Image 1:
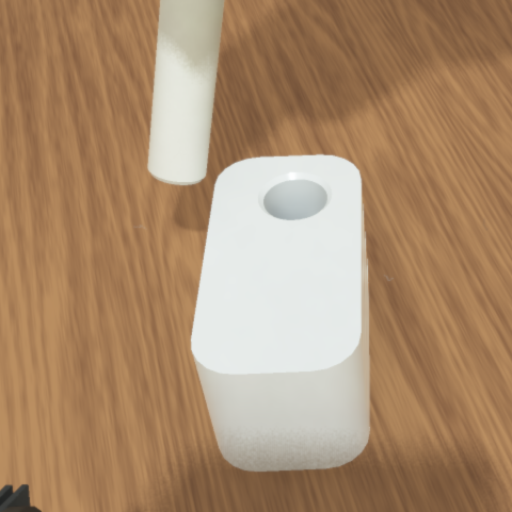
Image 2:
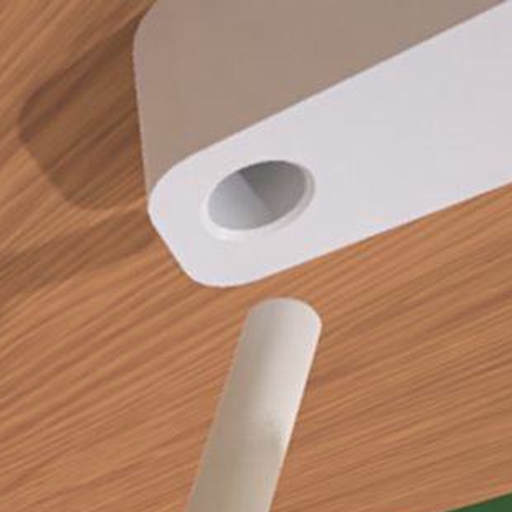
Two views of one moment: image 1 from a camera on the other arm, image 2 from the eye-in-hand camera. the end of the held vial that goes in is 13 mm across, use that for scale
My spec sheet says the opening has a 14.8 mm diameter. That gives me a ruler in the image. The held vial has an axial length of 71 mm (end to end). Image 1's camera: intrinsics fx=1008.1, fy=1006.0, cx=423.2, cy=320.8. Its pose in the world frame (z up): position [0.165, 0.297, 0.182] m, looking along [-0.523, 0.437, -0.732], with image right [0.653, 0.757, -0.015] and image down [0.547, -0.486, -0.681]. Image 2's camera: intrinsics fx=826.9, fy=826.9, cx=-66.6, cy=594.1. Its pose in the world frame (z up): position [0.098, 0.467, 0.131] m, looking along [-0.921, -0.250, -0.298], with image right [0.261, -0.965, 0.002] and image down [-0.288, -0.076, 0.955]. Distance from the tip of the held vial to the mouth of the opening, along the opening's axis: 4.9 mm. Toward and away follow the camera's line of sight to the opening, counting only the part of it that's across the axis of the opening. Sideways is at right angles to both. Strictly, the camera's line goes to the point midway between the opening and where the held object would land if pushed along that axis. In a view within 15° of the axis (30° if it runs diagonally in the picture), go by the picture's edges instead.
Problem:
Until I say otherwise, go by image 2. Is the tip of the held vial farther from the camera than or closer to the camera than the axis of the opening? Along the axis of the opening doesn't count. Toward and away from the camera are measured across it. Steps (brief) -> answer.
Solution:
Image 2: tip at [283, 320], opening at [256, 202]
Image 1: tip at [176, 174], opening at [294, 195]
Let g be the gap along the axis, d the offset away from image 2's camera, and s the offset to the right in image 2
s ≈ 1.5 mm
In image 2 it looks 20.8 mm out along the axis: 0.77 g + 0.64 d = 20.8
In image 1 it looks -25.9 mm across the axis (right is positive): -0.95 d - 0.31 s = -25.9
Solving: g = 4.8 mm, d = 26.8 mm
Final answer: farther
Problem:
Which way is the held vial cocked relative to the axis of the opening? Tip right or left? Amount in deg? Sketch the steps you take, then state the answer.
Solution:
Tip at [283, 320]
30 mm back along its center line: [242, 457]
If it were straight, that would be at [306, 469]
The difference has a component of 61.0 px left
At about 6.34 px/mm, that's 61.0 / 6.34 = 9.6 mm
Its tail end leans asin(9.6 / 30) = 19° that way, so its tip points right
Final answer: right, 19°
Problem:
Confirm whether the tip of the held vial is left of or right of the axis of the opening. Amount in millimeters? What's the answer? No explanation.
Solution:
right, 1.5 mm
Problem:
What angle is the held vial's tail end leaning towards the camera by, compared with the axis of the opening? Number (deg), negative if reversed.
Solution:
11
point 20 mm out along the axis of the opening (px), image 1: [284, 124]
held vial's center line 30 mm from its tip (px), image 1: [188, 45]
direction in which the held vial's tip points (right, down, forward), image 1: [-0.20, 0.85, 0.48]
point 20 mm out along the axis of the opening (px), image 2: [272, 311]
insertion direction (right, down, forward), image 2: [0.00, -0.95, 0.30]
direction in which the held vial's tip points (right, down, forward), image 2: [0.36, -0.89, 0.29]
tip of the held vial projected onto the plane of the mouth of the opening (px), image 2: [280, 297]
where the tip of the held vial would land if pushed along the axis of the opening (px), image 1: [180, 190]
